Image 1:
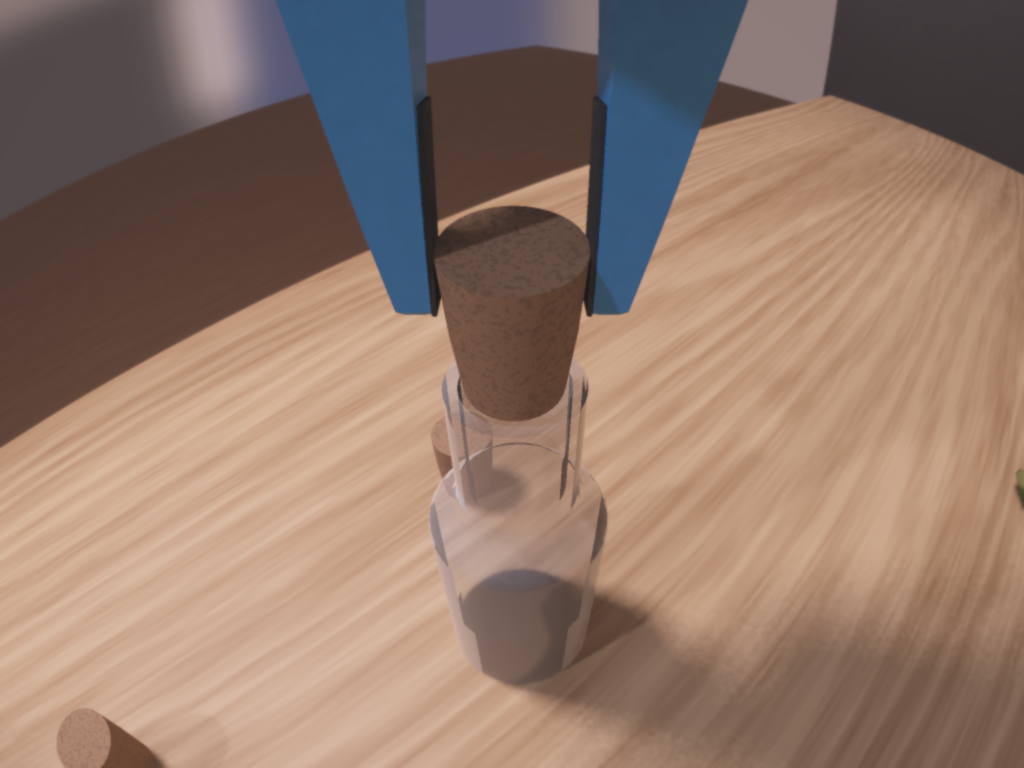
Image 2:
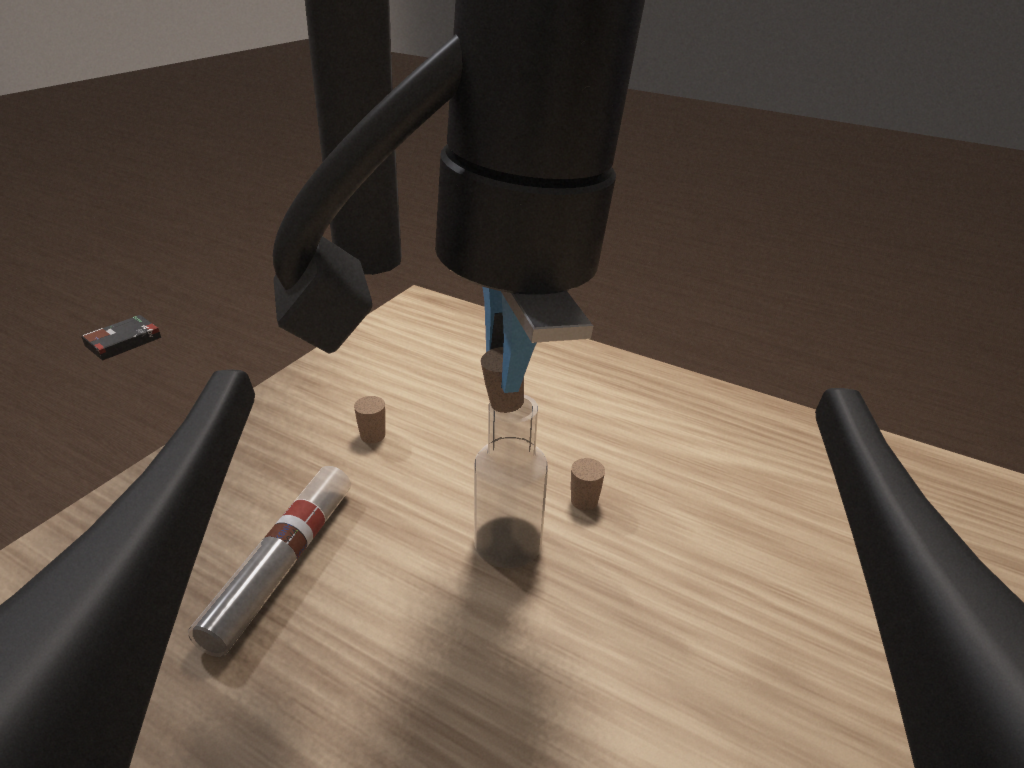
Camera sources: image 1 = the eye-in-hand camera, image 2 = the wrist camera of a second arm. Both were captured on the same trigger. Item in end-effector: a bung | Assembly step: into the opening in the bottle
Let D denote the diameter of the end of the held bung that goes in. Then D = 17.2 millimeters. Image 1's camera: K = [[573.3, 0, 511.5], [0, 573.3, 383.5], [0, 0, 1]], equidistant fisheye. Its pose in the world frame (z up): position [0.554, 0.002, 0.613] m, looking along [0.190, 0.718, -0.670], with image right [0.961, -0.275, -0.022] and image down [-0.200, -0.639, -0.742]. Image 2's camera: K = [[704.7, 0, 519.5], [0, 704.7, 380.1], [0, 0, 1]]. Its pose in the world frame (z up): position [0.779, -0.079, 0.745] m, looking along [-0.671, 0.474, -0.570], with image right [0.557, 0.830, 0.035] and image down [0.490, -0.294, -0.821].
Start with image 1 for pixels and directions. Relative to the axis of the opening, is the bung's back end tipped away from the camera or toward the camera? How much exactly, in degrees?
7° toward

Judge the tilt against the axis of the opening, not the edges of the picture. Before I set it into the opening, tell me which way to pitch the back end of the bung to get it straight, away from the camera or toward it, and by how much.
Away from the camera by 7°

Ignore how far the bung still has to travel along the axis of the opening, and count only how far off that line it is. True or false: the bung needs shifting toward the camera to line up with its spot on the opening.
False

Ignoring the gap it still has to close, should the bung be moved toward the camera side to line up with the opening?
No

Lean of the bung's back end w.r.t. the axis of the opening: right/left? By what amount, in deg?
0°
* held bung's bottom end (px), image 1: (514, 380)
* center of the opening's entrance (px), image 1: (515, 384)
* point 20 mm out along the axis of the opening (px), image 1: (512, 270)
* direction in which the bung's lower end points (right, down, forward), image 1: [0.02, 0.65, 0.76]
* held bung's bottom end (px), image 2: (507, 401)
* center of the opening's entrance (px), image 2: (513, 407)
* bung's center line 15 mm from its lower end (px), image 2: (503, 375)
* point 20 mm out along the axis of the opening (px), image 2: (514, 370)
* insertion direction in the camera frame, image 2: [-0.04, 0.82, 0.57]
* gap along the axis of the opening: 3.4 mm
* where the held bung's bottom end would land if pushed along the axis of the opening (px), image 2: (506, 408)
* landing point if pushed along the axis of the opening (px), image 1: (514, 397)
